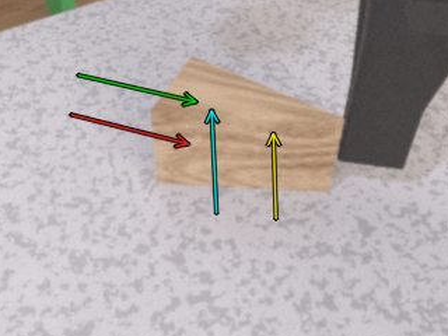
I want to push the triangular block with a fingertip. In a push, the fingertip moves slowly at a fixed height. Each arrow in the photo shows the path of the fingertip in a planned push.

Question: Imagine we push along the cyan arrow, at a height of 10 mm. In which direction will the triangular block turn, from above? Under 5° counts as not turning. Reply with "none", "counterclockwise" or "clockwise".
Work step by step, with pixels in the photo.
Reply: The push goes from [216, 213] to [211, 110].
In the photo, it goes mostly up.
The center of mass is at [225, 131]. Projected to the push's height, it's at [225, 145].
The push's line passes left of the center of mass.
Pushing up, left of the center of mass, turns it clockwise.
Answer: clockwise
